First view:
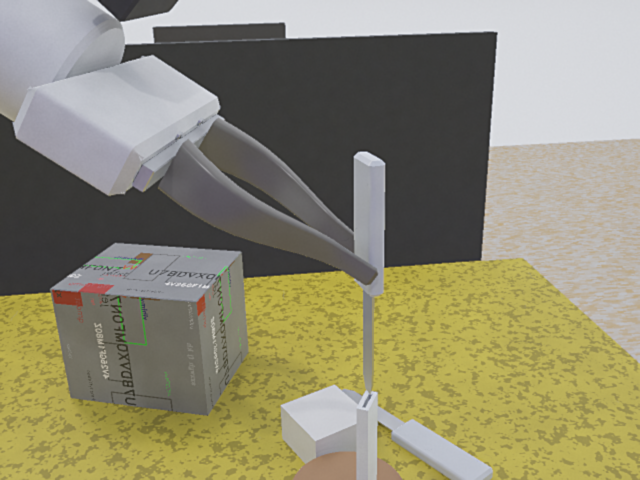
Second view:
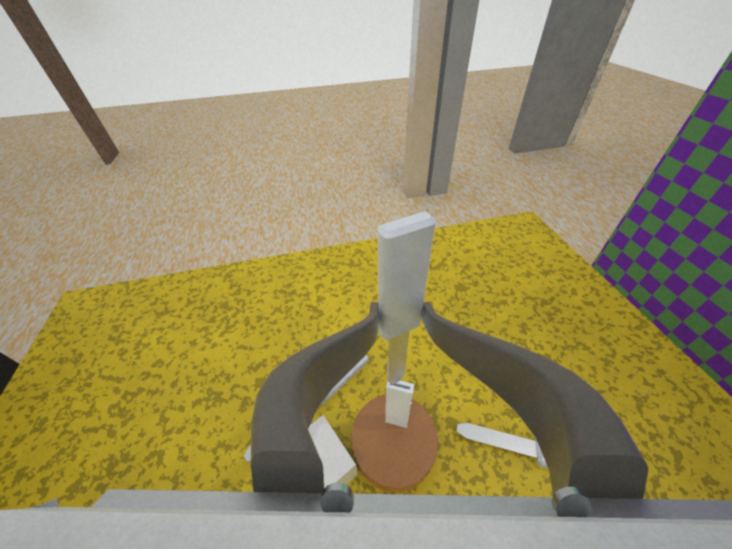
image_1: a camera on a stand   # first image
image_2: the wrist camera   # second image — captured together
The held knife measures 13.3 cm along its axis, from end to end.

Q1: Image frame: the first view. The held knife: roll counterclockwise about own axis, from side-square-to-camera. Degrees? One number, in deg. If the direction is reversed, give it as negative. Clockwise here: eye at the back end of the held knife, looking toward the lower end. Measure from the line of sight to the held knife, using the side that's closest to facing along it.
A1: 23
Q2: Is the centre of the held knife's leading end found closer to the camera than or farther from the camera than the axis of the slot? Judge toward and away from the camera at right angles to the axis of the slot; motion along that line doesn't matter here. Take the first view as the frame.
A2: Farther
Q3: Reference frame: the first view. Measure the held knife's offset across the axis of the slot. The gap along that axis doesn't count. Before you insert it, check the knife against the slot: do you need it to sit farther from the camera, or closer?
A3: Closer
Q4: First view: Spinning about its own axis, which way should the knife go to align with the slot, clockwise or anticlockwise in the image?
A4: It should go clockwise.
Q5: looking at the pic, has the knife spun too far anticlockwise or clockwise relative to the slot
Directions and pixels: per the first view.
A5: anticlockwise
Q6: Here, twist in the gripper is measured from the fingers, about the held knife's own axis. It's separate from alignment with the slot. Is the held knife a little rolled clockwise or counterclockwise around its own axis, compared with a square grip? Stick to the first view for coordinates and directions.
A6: Counterclockwise
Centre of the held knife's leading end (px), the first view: (368, 391)
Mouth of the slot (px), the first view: (367, 400)
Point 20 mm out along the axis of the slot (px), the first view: (367, 368)
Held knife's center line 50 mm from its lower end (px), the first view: (368, 310)
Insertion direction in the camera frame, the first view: [0.03, 0.93, 0.36]
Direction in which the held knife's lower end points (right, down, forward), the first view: [0.03, 0.93, 0.36]
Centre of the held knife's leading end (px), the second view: (395, 382)
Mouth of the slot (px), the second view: (400, 385)
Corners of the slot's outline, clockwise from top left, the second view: (391, 381), (410, 386), (409, 389), (390, 384)
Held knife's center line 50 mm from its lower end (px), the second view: (398, 341)
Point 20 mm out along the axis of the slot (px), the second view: (401, 371)
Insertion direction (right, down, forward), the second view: [0.03, 0.71, 0.70]
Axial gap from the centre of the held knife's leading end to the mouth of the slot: 3.6 mm
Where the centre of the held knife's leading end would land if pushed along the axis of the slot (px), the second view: (395, 385)
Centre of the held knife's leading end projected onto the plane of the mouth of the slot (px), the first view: (368, 396)
